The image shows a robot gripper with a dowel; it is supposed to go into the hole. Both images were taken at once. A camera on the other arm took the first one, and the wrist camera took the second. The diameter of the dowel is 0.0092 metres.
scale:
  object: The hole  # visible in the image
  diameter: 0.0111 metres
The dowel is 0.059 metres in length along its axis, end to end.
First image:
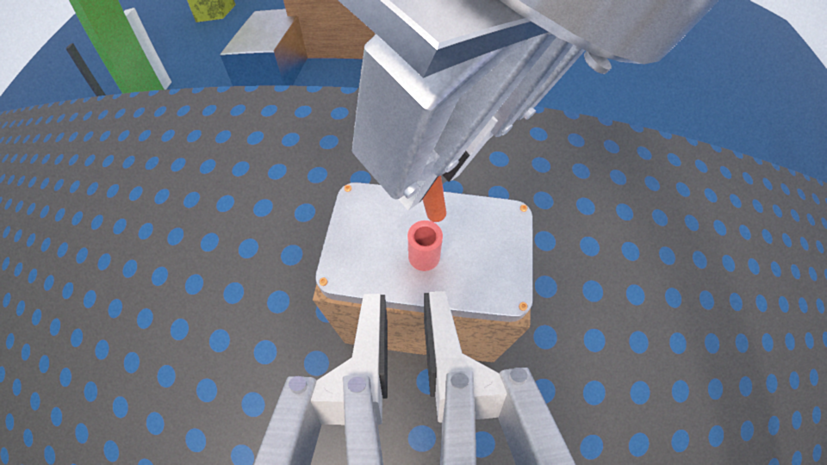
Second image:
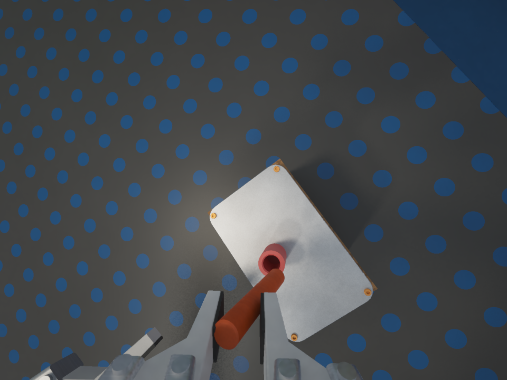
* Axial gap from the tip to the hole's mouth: 1.67 cm
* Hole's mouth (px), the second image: (271, 264)
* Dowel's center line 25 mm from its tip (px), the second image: (261, 293)
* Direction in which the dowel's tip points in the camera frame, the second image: [0.38, 0.04, 0.93]
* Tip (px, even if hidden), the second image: (276, 276)
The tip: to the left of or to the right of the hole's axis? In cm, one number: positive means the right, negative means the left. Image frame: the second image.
0.53
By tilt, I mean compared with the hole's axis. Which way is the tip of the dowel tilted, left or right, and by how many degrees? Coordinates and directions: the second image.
Right, 10.8 degrees
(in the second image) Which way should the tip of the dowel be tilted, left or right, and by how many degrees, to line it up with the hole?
Left, 10.8 degrees
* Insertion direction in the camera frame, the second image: [0.19, 0.04, 0.98]
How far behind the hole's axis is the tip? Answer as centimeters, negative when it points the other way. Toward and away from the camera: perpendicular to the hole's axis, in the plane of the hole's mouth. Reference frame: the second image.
0.04
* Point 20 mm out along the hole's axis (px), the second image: (267, 274)
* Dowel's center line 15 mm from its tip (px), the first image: (433, 199)
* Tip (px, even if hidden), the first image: (436, 213)
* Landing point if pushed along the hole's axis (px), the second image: (279, 267)
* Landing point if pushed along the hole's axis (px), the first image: (435, 231)
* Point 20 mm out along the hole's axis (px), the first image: (426, 213)
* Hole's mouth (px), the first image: (425, 235)
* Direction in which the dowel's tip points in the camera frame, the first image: [0.14, 0.36, 0.92]
